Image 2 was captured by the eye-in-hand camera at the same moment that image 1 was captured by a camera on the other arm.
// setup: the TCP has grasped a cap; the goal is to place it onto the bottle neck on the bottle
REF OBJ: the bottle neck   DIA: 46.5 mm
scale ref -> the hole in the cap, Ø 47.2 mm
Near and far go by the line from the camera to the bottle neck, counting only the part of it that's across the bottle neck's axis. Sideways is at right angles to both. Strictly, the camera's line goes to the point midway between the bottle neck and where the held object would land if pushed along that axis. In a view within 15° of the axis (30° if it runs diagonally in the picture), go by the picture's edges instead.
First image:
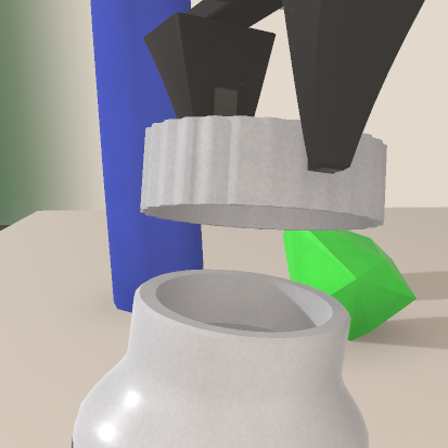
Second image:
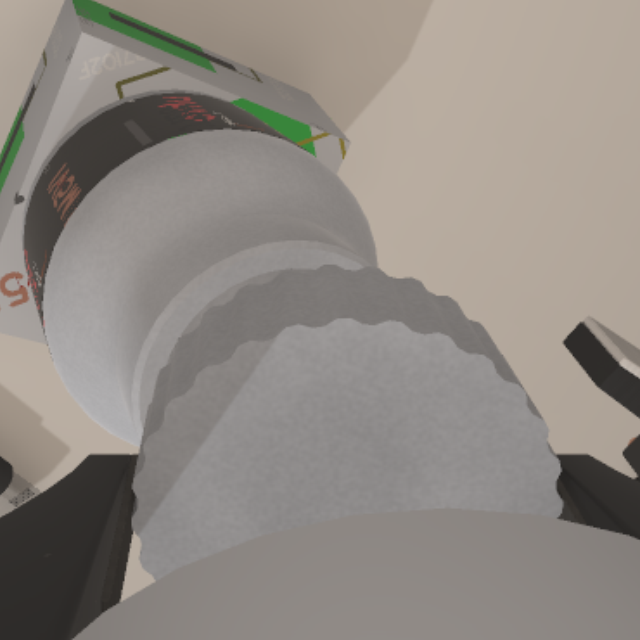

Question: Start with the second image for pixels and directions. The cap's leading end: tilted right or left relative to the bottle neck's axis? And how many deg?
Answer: right, 14°

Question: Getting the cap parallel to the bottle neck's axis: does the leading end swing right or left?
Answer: left

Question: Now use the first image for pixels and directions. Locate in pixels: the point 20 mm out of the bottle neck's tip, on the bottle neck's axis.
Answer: (258,211)

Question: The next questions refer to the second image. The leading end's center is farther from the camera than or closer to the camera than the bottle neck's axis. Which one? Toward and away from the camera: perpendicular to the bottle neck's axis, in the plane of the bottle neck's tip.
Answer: closer

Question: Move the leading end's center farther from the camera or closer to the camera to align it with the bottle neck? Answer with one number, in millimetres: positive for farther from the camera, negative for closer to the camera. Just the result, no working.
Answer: 0.9

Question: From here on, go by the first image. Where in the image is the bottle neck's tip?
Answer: (246,300)

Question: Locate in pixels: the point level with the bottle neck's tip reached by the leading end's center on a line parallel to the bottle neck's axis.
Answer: (252,301)

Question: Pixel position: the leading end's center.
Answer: (264,218)

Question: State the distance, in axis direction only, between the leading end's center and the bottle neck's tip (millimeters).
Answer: 18.6 mm

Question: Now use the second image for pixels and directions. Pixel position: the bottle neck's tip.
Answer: (279,381)

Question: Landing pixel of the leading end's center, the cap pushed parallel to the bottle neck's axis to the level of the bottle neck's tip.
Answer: (282,373)

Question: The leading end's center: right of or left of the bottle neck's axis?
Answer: right

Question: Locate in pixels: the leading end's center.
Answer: (332,439)

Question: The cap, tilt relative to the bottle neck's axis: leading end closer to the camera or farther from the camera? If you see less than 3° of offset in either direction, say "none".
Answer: farther

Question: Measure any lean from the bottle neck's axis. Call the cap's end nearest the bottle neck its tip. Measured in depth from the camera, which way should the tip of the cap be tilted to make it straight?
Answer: Toward the camera

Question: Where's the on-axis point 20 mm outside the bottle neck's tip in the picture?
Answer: (332,454)

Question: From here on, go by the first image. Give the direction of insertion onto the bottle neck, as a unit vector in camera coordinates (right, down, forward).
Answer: [-0.18, 0.96, 0.20]

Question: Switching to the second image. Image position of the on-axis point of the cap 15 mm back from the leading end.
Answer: (344,506)

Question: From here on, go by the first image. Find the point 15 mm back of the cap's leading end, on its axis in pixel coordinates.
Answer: (268,149)
